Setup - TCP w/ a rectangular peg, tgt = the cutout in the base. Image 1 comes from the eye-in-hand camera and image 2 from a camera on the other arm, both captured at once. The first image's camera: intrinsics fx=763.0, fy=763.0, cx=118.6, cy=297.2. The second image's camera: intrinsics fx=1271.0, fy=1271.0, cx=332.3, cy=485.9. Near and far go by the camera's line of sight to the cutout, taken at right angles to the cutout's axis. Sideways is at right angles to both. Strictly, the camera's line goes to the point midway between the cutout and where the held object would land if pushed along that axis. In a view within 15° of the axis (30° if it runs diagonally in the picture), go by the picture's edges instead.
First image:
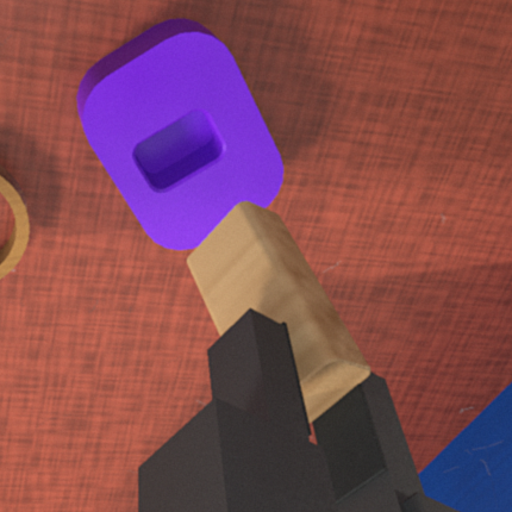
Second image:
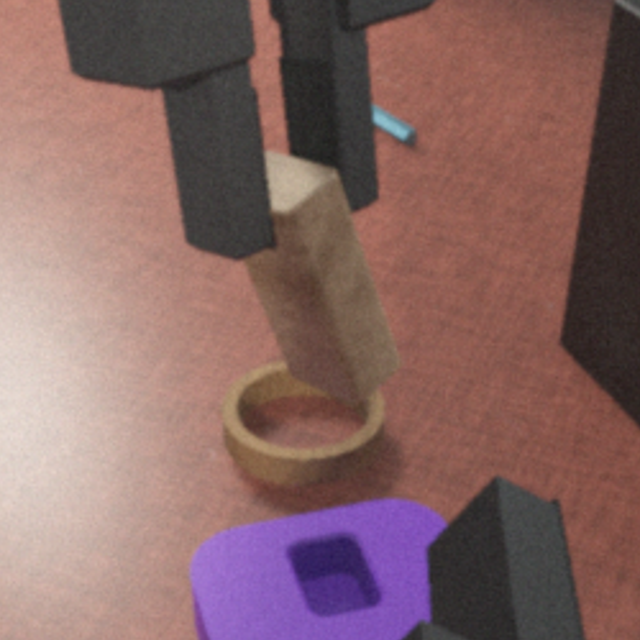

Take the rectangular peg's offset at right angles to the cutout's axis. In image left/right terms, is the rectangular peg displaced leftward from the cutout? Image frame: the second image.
No
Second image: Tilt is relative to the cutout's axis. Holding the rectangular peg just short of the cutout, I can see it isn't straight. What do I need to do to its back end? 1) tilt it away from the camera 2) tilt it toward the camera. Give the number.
1
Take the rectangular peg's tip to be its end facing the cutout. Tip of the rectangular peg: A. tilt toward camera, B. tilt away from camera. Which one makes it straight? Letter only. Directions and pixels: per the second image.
A
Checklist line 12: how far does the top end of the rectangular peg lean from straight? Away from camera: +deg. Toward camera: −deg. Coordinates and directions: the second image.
-4°
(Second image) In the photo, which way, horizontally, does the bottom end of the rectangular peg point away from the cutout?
Right
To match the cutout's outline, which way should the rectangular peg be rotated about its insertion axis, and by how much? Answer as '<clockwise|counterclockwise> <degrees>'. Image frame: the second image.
clockwise 28
